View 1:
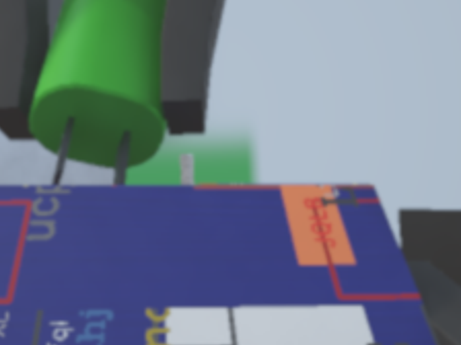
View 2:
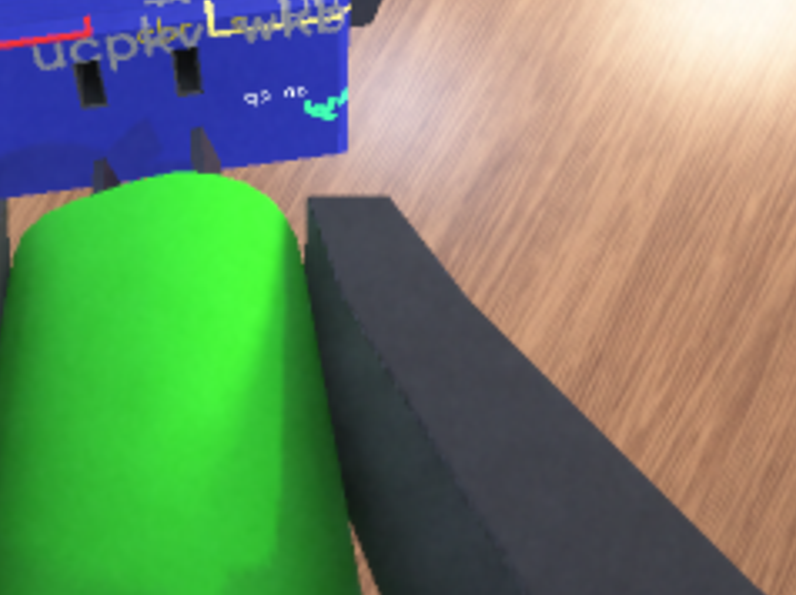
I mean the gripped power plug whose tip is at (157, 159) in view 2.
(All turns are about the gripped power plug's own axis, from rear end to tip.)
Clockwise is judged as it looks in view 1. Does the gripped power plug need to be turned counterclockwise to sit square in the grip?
Yes
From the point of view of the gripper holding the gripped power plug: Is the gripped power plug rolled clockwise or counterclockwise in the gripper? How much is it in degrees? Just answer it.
Counterclockwise, 23°
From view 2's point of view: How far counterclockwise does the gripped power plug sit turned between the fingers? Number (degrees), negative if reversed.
23
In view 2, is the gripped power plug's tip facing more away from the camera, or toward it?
Away
